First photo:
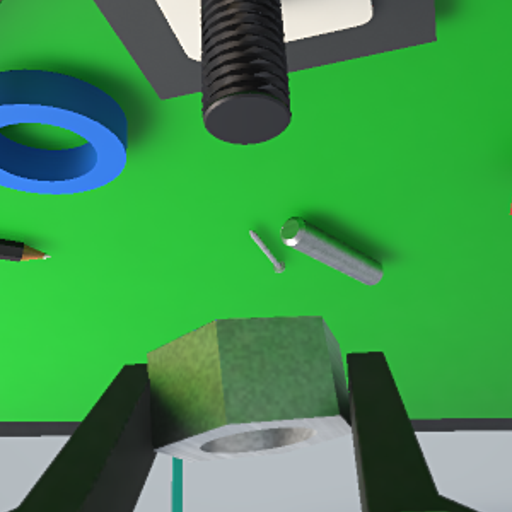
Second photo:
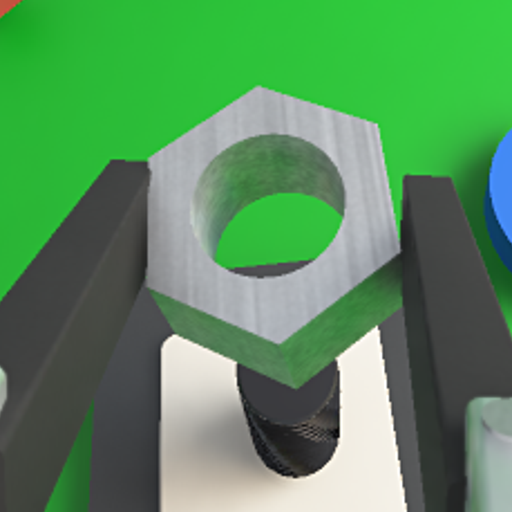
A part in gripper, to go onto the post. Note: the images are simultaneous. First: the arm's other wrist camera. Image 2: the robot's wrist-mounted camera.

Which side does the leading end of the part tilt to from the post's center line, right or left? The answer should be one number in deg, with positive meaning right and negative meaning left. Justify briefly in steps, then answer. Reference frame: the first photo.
Leading end at (246, 347)
10 mm back along its center line: (253, 401)
If it were straight, that would be at (249, 401)
The difference has a component of 4.4 px right
At about 5.57 px/mm, that's 4.4 / 5.57 = 0.8 mm
Its back end leans asin(0.8 / 10) = 5° that way, so its leading end points left
Final answer: -5
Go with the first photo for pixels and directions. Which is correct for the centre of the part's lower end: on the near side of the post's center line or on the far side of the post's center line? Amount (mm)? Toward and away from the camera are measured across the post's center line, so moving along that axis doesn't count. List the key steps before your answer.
The first photo: leading end at (246, 347), post at (247, 122)
The second photo: leading end at (284, 257), post at (287, 368)
Let g be the gap along the axis, d the offset away from the first photo's camera, and s the offset to the right in the first photo
s ≈ -2.3 mm
In the first photo it looks 41.4 mm out along the axis: 0.82 g + 0.57 d + 0.01 s = 41.4
In the second photo it looks 14.8 mm out along the axis: 0.31 g + 0.9 d + 0.3 s = 14.8
Solving: g = 50.7 mm, d = -0.2 mm
Final answer: 0.2 mm to the near side
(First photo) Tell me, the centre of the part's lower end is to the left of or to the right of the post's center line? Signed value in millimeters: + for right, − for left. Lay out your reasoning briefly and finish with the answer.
Leading end at (246, 347), post at (247, 122)
Gap along the axis ≈ 50.5 mm
Pushed straight on, it lands at (236, 121)
Its miss has a component of 10.5 px left
Scale that way ≈ 4.57 px/mm
Offset = 10.5 / 4.57 = 2.3 mm
Final answer: -2.3
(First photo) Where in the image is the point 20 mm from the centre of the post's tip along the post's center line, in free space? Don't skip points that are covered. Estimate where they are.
(251, 202)
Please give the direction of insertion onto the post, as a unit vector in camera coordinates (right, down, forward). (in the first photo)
[-0.05, -0.90, 0.44]
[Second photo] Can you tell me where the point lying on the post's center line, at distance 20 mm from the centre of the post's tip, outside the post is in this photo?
(281, 329)
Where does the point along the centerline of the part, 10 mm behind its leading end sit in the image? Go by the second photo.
(274, 226)
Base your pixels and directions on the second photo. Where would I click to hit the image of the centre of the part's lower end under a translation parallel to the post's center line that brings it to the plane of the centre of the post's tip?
(298, 373)
